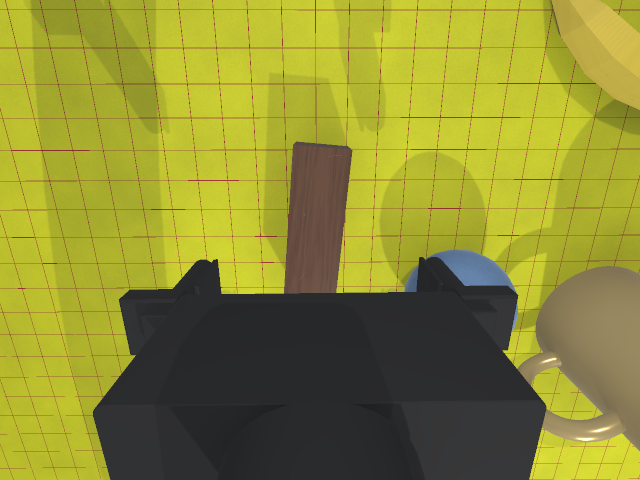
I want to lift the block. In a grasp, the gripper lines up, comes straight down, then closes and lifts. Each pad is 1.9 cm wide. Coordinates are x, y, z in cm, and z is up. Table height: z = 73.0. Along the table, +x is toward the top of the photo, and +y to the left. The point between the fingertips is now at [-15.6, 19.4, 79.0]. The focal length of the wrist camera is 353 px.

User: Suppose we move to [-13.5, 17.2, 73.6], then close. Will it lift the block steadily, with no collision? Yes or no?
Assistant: Yes

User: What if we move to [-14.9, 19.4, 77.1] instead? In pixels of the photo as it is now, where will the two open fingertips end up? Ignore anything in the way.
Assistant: [228, 249] and [408, 247]

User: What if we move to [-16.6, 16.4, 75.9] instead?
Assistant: [291, 272] and [456, 270]

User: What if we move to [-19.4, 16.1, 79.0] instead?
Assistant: [295, 347] and [478, 345]

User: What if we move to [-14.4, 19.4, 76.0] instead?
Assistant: [232, 234] and [404, 232]

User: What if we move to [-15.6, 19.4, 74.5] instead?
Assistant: [240, 245] and [396, 244]

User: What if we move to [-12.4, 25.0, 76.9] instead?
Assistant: [109, 200] and [296, 198]
